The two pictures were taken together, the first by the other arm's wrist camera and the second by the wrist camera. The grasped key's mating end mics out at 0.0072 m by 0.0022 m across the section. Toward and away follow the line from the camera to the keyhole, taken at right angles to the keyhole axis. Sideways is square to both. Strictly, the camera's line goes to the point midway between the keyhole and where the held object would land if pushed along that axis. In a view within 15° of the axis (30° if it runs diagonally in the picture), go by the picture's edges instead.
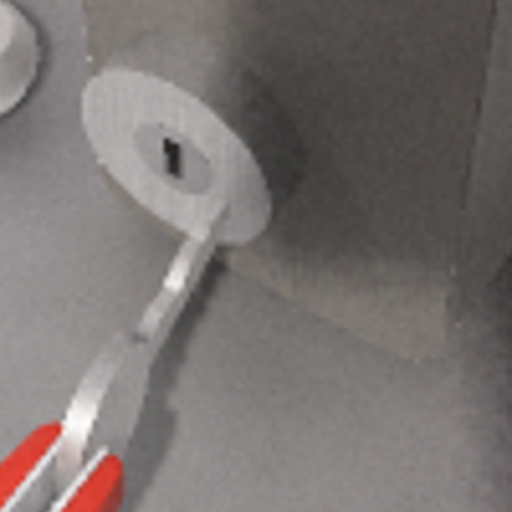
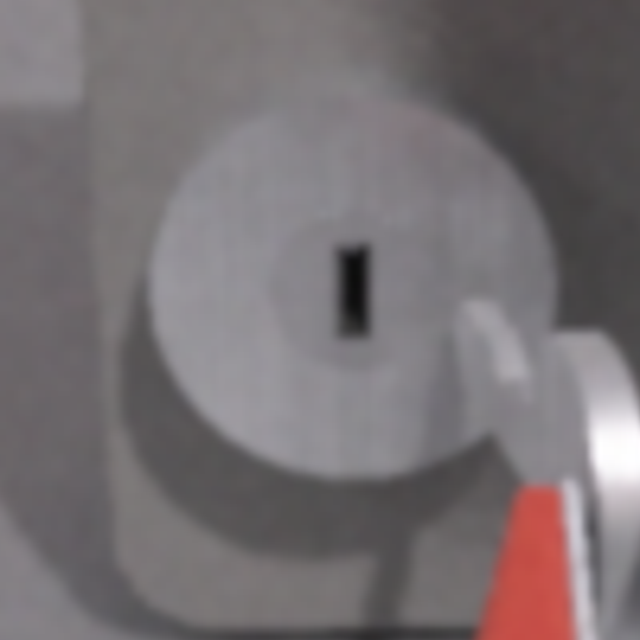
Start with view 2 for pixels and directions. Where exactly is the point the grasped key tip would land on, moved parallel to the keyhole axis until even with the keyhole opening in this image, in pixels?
(468, 318)

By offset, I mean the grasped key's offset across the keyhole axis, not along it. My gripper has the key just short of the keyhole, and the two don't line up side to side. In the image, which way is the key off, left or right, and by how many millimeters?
Right, 9.0 mm

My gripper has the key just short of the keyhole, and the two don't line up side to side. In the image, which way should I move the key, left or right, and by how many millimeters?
Left, 9.0 mm

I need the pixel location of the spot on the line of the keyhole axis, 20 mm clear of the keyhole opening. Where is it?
(344, 392)

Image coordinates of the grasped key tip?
(469, 326)

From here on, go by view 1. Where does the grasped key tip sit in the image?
(221, 205)

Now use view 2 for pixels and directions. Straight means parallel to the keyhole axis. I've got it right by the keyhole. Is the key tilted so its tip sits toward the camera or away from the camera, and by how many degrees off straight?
Tip away from the camera, 4°

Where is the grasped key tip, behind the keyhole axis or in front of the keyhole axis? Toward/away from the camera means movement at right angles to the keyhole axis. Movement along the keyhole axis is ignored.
behind

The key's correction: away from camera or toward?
Toward the camera.

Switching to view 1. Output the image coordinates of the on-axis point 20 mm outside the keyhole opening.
(87, 258)

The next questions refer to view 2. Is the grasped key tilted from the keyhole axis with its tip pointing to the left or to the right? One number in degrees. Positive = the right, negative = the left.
-11

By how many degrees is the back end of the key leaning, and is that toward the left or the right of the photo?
11°, toward the right.

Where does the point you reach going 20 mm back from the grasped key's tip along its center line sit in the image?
(525, 410)

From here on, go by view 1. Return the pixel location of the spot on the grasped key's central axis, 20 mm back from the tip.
(161, 312)

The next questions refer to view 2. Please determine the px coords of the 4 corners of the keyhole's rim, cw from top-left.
(334, 245), (369, 244), (372, 337), (337, 338)

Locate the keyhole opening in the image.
(353, 291)

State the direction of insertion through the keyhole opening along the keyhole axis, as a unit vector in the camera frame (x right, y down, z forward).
[0.00, -0.30, 0.95]

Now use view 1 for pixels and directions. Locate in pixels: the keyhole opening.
(173, 158)

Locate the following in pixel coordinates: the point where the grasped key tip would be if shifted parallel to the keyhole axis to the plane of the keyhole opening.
(228, 197)
